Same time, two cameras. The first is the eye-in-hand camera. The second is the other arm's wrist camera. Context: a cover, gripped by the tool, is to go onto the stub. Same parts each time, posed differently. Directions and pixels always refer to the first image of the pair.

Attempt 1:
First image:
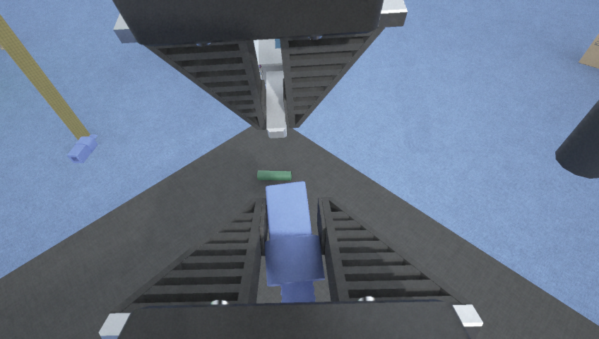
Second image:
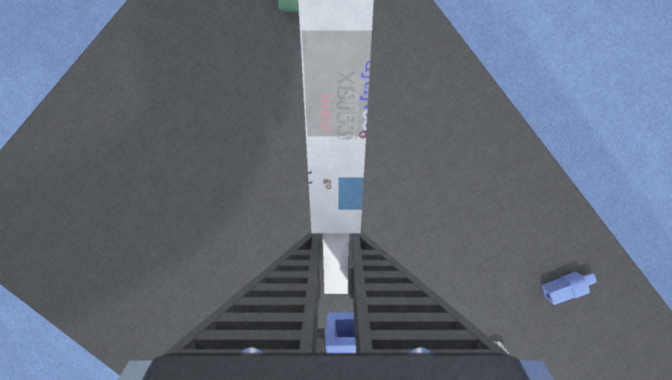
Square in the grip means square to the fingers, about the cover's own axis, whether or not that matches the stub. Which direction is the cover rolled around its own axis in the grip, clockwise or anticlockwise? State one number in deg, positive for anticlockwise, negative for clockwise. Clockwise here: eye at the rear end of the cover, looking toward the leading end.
+5
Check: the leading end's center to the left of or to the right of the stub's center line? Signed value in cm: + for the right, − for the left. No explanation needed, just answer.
+0.38
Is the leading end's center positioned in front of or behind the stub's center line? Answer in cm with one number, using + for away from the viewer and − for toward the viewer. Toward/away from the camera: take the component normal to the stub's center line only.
-0.06
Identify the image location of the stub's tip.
[277, 134]

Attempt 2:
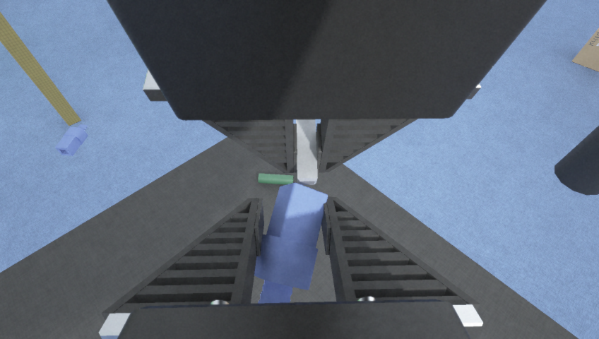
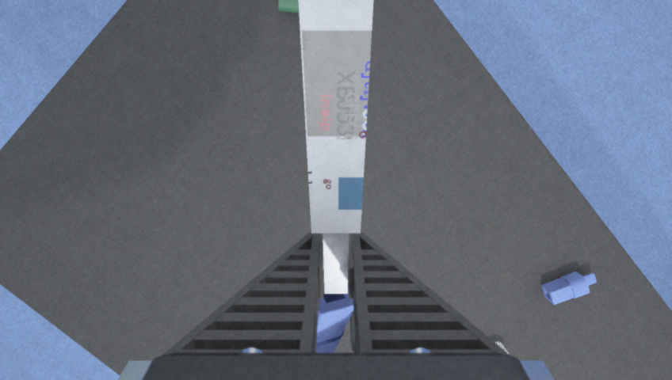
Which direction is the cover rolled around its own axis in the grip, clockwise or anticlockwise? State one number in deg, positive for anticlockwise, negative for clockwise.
-26
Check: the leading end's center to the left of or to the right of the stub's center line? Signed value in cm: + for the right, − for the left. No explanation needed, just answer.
-0.17
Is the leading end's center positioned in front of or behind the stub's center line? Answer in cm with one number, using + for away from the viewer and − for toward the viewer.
+0.02
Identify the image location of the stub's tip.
[307, 183]

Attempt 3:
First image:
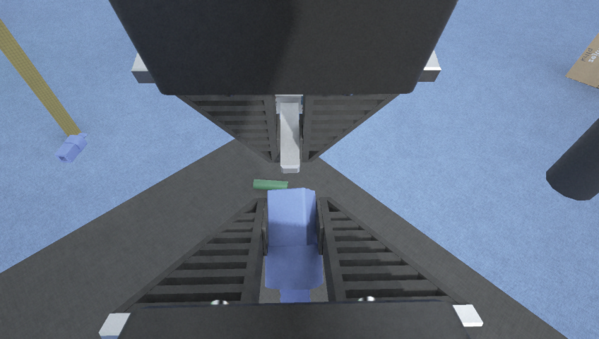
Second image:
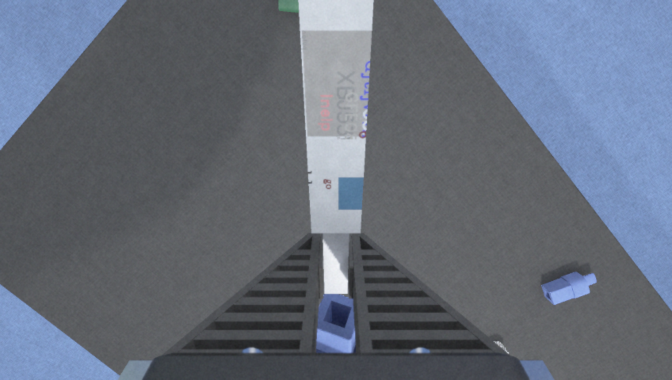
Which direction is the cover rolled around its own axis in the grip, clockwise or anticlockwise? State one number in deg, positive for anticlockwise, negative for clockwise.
+20
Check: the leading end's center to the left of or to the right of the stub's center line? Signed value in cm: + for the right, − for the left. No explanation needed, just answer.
+0.07
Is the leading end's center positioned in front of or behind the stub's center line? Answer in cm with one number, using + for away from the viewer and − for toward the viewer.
-0.46
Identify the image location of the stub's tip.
[290, 170]

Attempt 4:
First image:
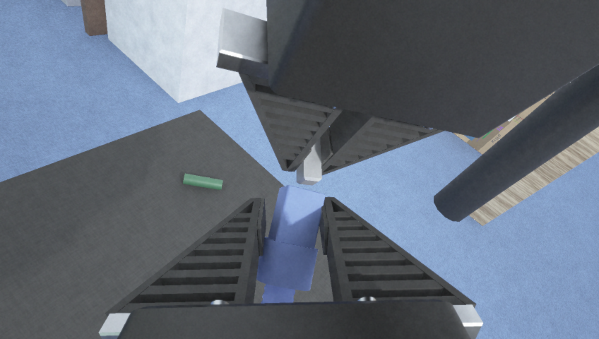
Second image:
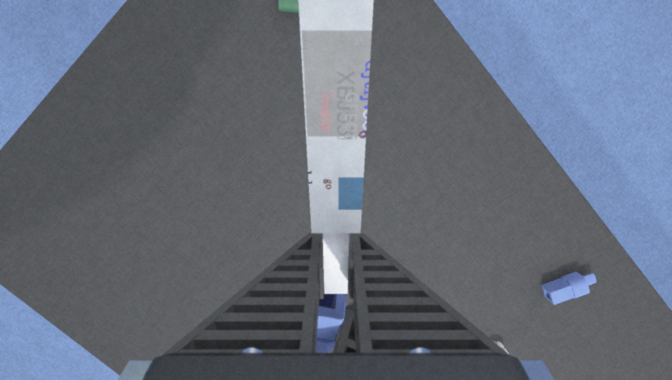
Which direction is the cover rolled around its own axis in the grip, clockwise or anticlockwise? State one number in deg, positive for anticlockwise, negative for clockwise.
-15
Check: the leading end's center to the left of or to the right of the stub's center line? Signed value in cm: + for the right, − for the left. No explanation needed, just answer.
-0.32
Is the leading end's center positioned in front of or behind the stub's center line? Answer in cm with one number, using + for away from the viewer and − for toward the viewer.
-0.28
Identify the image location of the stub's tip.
[309, 182]
